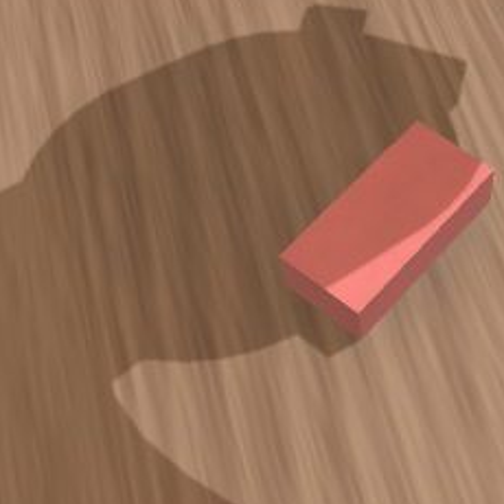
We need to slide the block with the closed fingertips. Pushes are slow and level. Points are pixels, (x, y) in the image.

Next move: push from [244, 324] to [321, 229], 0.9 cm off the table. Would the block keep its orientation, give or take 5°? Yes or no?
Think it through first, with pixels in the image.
In the image, it goes mostly up.
The center of mass is at [389, 227]. Projected to the push's height, it's at [389, 221].
The push's line passes left of the center of mass.
Pushing up, left of the center of mass, turns it clockwise.
Answer: No
